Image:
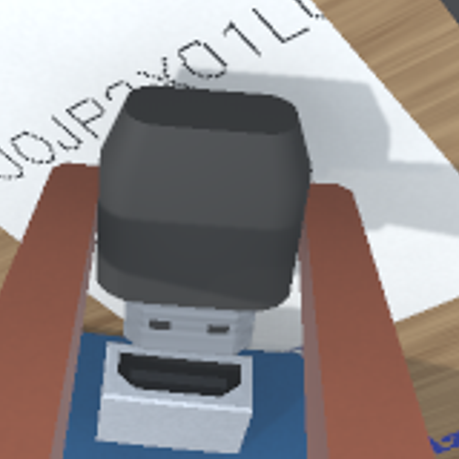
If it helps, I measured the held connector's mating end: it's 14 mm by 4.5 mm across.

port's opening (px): (179, 375)
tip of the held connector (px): (187, 339)
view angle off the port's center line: 31°
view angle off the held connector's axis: 44°
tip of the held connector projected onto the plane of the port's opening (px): (179, 375)
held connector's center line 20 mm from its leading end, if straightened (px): (210, 229)
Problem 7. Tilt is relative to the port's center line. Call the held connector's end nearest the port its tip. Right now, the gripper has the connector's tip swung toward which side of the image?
Right
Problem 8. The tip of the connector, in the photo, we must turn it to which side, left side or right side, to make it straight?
left
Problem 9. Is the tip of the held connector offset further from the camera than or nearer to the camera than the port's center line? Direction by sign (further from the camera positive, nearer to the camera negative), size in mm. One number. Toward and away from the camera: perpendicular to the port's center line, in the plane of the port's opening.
0.0
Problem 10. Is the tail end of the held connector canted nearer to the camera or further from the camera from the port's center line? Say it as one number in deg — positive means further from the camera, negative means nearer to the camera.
10
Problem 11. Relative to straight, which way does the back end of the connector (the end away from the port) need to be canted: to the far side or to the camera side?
Camera side
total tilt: 11°
